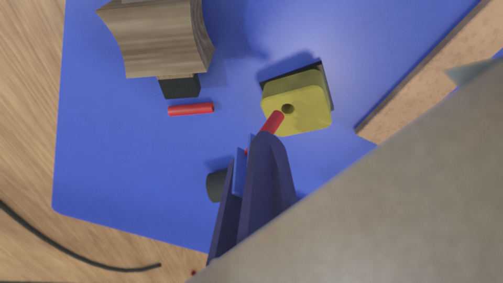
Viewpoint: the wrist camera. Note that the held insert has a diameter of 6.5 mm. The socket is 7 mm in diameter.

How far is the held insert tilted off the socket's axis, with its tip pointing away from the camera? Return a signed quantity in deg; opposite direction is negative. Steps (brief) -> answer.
Tip at x=278, y=115
10 mm back along its center line: x=269, y=128
If it were straight, that would be at x=276, y=128
The difference has a component of 1.8 px further from the camera
At about 1.61 px/mm, that's 1.8 / 1.61 = 1.1 mm
Its tail end leans asin(1.1 / 10) = 6° that way, so its tip points nearer to the camera
Answer: -6
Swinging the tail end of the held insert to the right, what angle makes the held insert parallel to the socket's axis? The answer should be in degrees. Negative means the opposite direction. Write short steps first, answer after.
Tip at x=278, y=115
10 mm back along its center line: x=269, y=128
If it were straight, that would be at x=276, y=128
The difference has a component of 7.7 px to the left
At about 2.16 px/mm, that's 7.7 / 2.16 = 3.6 mm
Its tail end leans asin(3.6 / 10) = 21° that way, so its tip points to the right
Answer: +21
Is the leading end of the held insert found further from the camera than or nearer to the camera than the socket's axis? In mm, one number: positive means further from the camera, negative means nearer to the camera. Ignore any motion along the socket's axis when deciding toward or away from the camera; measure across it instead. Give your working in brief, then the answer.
Tip at x=278, y=115, socket at x=287, y=109
Gap along the axis ≈ 13.4 mm
Pushed straight in, it lands at x=280, y=99
Its miss has a component of 9.7 px nearer to the camera
Scale that way ≈ 1.53 px/mm
Offset = 9.7 / 1.53 = 6.3 mm
Answer: -6.3
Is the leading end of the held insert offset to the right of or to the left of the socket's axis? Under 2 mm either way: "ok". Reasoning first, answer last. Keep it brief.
Tip at x=278, y=115, socket at x=287, y=109
Gap along the axis ≈ 13.4 mm
Pushed straight in, it lands at x=280, y=99
Its miss has a component of 8.2 px to the left
Scale that way ≈ 1.89 px/mm
Offset = 8.2 / 1.89 = 4.3 mm
Answer: left
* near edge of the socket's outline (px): x=288, y=104
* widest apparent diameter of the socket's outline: 13 px
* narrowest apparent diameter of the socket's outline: 10 px
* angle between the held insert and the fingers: 30 degrees
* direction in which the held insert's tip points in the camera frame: [0.48, -0.69, 0.55]
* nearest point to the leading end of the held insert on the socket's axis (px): x=286, y=126
